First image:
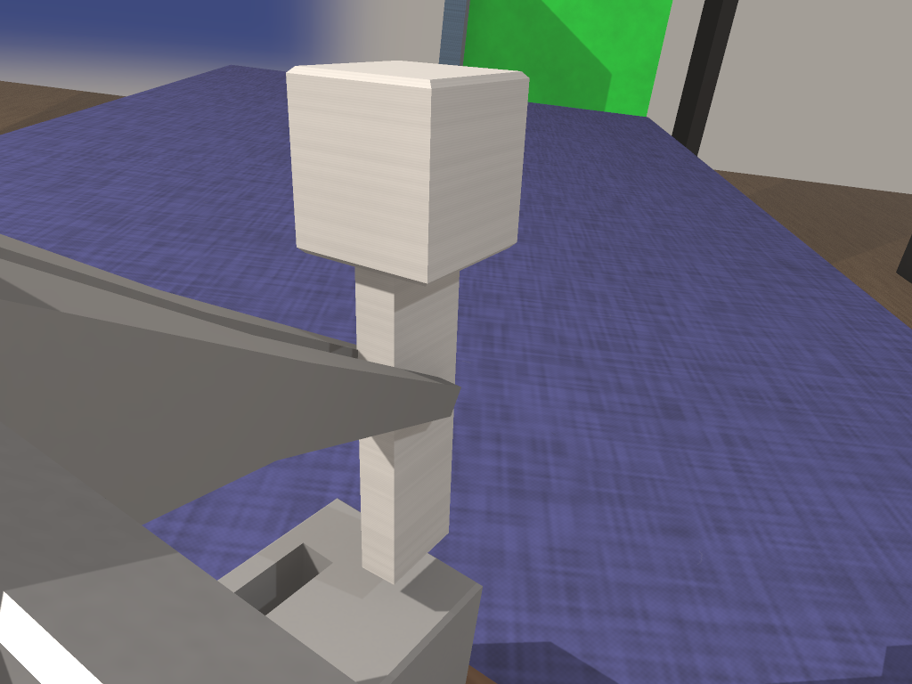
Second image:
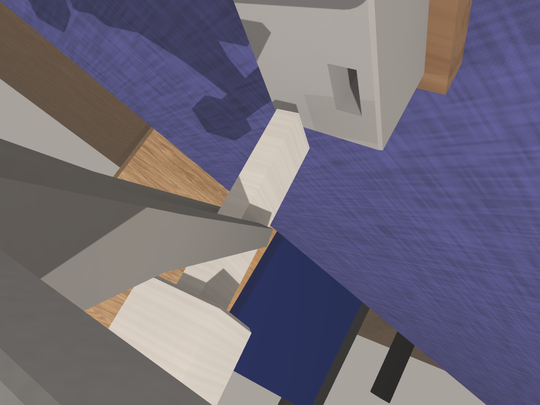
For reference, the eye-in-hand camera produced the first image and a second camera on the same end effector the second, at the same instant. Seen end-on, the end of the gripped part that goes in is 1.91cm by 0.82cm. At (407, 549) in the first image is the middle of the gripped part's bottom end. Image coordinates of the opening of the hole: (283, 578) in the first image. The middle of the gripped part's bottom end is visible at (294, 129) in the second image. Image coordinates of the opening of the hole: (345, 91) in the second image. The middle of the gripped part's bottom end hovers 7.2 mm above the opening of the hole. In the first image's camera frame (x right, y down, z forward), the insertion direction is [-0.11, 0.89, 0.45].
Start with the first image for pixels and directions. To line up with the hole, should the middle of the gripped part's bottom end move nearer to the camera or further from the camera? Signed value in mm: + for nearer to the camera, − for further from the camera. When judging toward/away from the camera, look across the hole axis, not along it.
1
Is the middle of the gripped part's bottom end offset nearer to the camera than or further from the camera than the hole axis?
further
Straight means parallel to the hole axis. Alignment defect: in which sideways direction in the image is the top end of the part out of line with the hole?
Left
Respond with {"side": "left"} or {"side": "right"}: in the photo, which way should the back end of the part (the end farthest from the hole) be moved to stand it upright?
{"side": "right"}
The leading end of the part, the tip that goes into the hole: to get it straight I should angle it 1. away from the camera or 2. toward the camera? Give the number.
1
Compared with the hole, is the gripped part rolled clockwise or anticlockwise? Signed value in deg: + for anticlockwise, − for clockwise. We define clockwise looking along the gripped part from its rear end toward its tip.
1
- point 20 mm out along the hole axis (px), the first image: (284, 502)
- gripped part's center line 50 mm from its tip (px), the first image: (409, 332)
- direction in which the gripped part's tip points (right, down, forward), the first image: [-0.04, 0.90, 0.42]
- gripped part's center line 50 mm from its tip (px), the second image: (226, 254)
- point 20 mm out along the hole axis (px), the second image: (314, 143)
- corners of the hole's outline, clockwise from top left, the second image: (327, 63), (356, 69), (361, 116), (336, 109)
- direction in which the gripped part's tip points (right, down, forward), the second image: [0.44, -0.83, 0.35]
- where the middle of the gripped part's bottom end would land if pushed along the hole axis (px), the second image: (303, 113)
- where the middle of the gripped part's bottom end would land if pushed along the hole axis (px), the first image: (404, 574)
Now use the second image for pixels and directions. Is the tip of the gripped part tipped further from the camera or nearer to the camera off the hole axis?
further
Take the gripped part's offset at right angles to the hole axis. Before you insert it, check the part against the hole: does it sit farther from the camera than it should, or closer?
Farther
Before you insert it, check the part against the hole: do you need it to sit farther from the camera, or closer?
Closer
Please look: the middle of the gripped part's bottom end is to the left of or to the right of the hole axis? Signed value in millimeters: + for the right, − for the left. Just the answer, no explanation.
-8
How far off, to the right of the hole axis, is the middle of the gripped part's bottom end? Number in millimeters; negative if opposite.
-8
